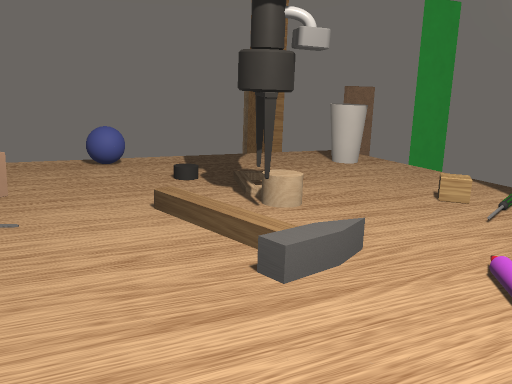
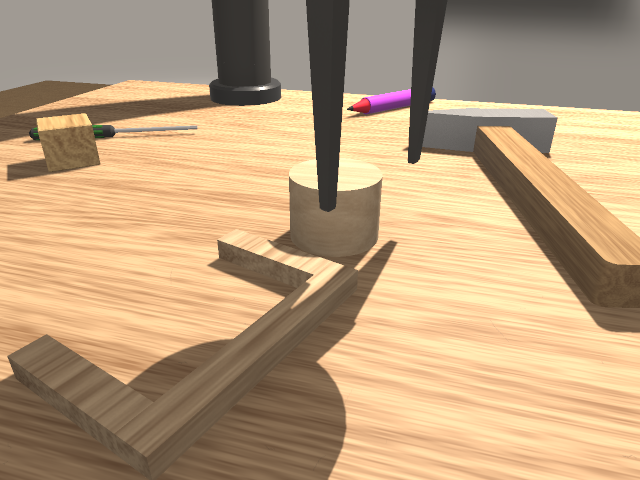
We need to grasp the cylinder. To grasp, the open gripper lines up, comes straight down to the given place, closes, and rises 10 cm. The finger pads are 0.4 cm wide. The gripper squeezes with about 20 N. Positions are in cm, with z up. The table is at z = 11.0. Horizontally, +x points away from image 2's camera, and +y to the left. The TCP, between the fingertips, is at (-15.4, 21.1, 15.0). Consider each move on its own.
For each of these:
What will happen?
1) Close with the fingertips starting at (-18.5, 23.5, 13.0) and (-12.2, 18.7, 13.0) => It slips out as the fingers close.
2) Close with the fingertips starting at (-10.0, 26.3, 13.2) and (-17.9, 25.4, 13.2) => It slips out as the fingers close.
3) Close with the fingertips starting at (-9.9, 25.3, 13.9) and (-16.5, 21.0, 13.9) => It's held firmly, and lifts cleanly.
